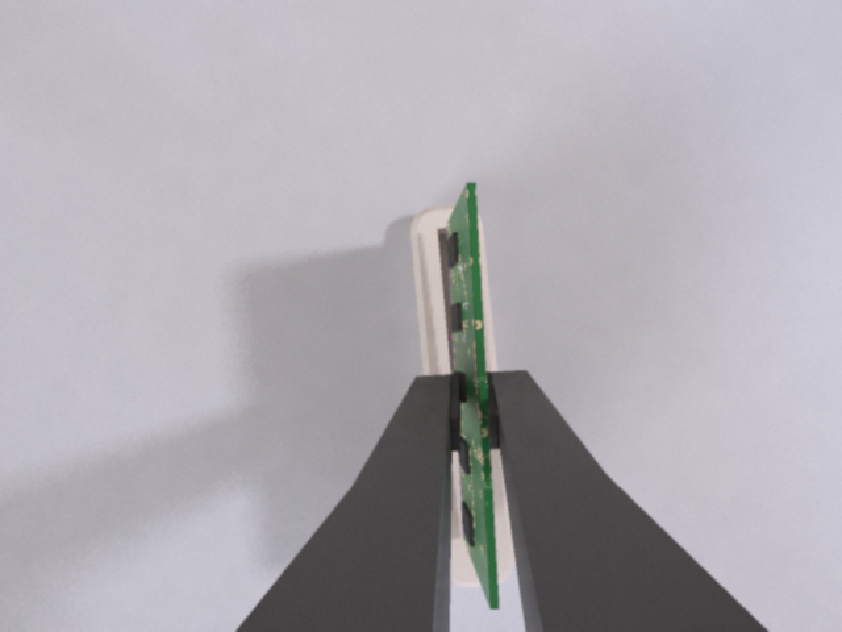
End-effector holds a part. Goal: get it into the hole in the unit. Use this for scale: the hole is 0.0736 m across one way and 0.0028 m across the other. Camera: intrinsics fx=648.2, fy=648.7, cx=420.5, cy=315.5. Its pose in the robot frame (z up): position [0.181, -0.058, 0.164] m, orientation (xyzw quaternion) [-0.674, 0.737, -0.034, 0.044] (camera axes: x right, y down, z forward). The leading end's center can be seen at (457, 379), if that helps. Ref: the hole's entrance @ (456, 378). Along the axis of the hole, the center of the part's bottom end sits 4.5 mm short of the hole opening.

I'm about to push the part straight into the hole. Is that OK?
No. Tilt the part's back end 4° left and 4° up in the image, pivoting on its leading end. Then slide it straight in.

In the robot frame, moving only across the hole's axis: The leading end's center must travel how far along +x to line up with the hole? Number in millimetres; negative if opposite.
0

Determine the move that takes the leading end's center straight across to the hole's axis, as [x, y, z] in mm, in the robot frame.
[0.3, 0.0, 0.0]

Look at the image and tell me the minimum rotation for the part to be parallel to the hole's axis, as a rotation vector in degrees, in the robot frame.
[-4, 4, 0]

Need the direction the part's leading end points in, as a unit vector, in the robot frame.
[0.08, 0.06, -1.00]

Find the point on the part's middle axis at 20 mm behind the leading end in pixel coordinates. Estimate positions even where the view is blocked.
(468, 385)

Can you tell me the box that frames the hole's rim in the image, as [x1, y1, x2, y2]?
[437, 229, 477, 536]

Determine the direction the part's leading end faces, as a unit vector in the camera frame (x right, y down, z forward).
[-0.05, 0.04, 1.00]

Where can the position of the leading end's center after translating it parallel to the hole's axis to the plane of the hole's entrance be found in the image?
(457, 379)

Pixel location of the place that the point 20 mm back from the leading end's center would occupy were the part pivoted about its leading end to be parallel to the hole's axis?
(461, 378)

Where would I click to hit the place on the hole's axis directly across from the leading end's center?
(457, 378)
